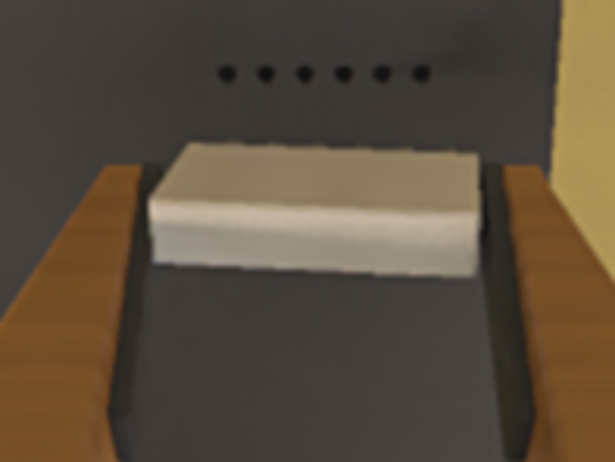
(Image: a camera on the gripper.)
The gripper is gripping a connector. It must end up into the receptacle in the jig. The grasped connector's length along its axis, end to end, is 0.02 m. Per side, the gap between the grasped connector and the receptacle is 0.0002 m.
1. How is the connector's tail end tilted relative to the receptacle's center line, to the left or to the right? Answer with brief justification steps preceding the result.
Leading end at (339, 150)
20 mm back along its center line: (311, 239)
If it were straight, that would be at (344, 262)
The difference has a component of 32.0 px to the left
At about 14.98 px/mm, that's 32.0 / 14.98 = 2.1 mm
Its tail end leans asin(2.1 / 20) = 6° that way, so its leading end points to the right
Answer: Left
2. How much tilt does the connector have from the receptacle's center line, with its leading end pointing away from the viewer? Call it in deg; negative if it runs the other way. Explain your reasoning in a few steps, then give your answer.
Leading end at (339, 150)
20 mm back along its center line: (311, 239)
If it were straight, that would be at (344, 262)
The difference has a component of 22.0 px toward the viewer
At about 13.46 px/mm, that's 22.0 / 13.46 = 1.6 mm
Its tail end leans asin(1.6 / 20) = 5° that way, so its leading end points away from the viewer
Answer: 5
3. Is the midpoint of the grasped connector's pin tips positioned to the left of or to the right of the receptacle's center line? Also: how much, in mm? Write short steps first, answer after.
Leading end at (339, 150), receptacle at (324, 75)
Gap along the axis ≈ 11.8 mm
Pushed straight in, it lands at (338, 101)
Its miss has a component of 13.2 px to the right
Scale that way ≈ 11.1 px/mm
Offset = 13.2 / 11.1 = 1.2 mm
Answer: Right, 1.2 mm
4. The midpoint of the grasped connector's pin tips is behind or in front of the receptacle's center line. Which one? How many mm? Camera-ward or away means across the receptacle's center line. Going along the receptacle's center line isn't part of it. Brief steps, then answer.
Leading end at (339, 150), receptacle at (324, 75)
Gap along the axis ≈ 11.8 mm
Pushed straight in, it lands at (338, 101)
Its miss has a component of 26.9 px away from the viewer
Scale that way ≈ 10.49 px/mm
Offset = 26.9 / 10.49 = 2.6 mm
Answer: Behind, 2.6 mm
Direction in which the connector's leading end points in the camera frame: [0.11, -0.28, 0.95]
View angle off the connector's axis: 18°
